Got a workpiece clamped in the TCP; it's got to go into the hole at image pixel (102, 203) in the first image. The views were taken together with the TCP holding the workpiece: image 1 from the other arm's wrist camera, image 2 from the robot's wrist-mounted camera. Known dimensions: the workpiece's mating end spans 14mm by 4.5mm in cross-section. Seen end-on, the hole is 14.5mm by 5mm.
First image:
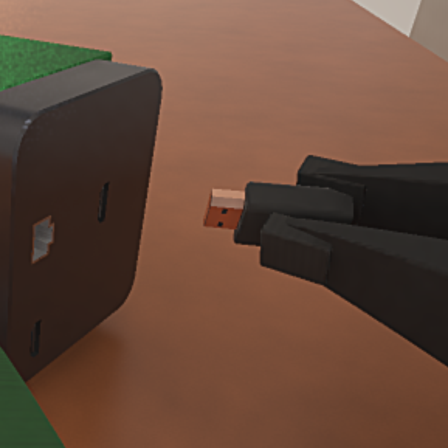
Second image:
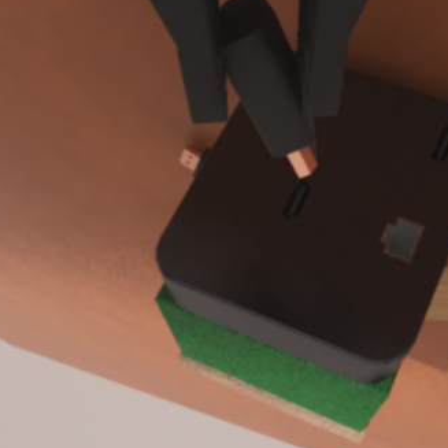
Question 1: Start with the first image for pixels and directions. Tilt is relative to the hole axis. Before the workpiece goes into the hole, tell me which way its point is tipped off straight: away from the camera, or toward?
Toward
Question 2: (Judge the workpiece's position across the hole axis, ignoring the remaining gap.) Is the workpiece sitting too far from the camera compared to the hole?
No
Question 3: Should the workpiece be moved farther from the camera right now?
Yes
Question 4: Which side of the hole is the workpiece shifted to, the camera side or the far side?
The camera side, 10.5 mm.
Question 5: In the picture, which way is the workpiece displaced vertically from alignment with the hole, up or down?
Up
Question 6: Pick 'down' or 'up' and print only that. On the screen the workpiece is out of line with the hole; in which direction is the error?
up
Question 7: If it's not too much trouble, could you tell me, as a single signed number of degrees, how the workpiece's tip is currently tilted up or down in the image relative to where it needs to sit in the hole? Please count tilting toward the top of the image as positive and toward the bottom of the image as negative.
-12°
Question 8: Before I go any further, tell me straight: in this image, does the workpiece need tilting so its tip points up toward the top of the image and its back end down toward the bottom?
Yes
